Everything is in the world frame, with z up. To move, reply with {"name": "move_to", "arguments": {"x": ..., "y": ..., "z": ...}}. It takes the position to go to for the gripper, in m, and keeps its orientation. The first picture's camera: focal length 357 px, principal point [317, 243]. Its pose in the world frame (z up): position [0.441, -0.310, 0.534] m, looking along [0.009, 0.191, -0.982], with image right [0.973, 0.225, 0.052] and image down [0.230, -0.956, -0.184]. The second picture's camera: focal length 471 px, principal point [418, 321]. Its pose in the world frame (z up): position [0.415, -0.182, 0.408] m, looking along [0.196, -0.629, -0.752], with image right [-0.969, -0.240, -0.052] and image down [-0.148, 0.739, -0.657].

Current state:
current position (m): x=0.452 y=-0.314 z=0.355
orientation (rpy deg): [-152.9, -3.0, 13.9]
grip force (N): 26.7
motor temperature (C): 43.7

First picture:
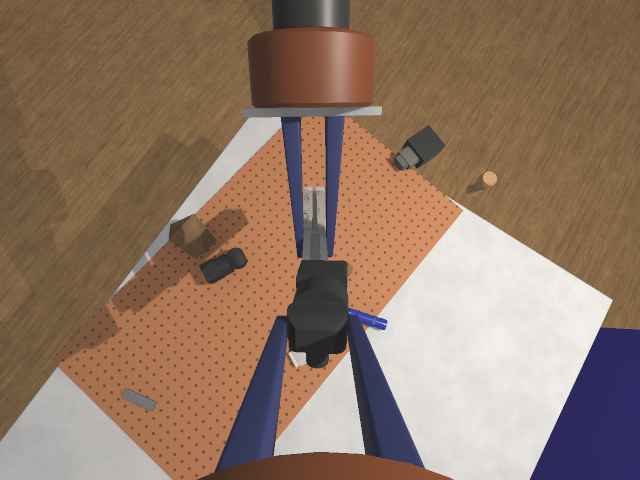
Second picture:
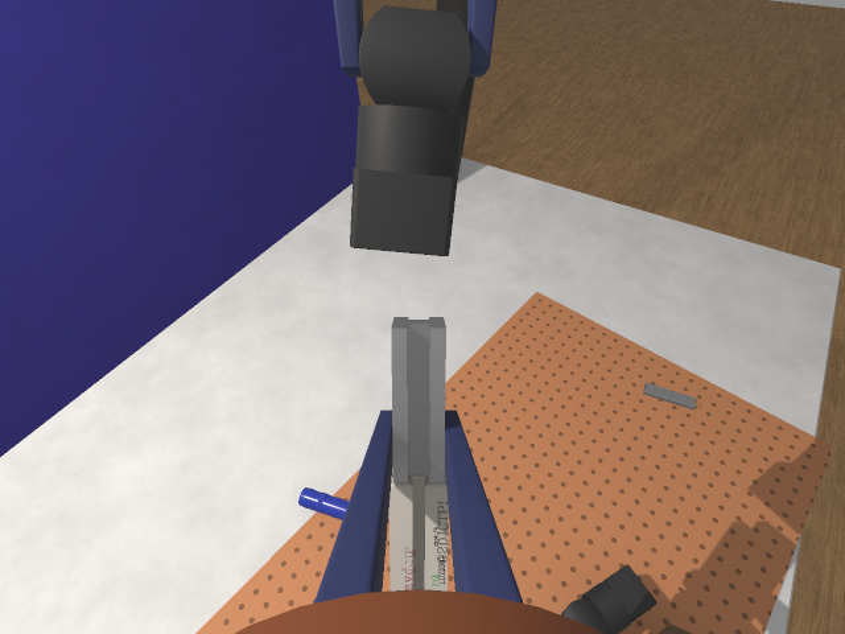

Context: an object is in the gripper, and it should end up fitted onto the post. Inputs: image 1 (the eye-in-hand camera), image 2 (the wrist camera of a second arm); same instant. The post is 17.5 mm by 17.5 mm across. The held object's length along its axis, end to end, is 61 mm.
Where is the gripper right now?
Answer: x=0.452 y=-0.314 z=0.355
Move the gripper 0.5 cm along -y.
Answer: {"name": "move_to", "arguments": {"x": 0.452, "y": -0.319, "z": 0.355}}
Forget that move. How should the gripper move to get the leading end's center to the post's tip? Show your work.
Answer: Now at x=0.452 y=-0.314 z=0.355
Move by x=-0.006 y=0.008 z=-0.026
x: 0.452 - 0.006 = 0.446
y: -0.314 + 0.008 = -0.306
z: 0.355 - 0.026 = 0.329
So: {"name": "move_to", "arguments": {"x": 0.446, "y": -0.306, "z": 0.329}}
